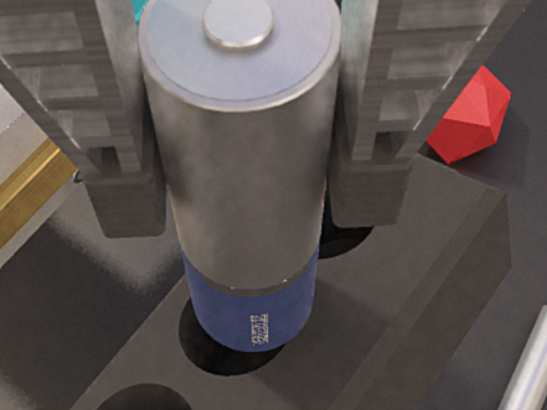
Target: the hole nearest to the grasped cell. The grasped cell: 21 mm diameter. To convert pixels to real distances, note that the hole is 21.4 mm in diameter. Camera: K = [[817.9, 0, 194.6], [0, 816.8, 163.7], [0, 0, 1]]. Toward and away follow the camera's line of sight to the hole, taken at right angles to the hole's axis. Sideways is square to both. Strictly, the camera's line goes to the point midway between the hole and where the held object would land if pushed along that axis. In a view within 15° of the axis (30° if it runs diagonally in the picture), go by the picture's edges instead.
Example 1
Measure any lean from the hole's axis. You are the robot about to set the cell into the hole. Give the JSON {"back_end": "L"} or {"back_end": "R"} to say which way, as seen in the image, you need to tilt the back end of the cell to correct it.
{"back_end": "L"}
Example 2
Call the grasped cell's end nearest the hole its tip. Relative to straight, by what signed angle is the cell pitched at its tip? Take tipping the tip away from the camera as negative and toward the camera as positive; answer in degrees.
-13.9°
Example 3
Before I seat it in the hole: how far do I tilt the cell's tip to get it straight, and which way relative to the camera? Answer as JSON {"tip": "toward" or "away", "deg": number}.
{"tip": "toward", "deg": 13.9}
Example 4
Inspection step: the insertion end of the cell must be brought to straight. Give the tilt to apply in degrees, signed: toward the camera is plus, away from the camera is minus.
13.9°
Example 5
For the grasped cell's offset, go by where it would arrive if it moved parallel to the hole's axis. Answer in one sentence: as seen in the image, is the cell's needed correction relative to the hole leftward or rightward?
Its needed correction is leftward.
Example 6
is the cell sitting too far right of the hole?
yes
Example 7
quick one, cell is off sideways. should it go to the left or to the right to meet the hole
to the left
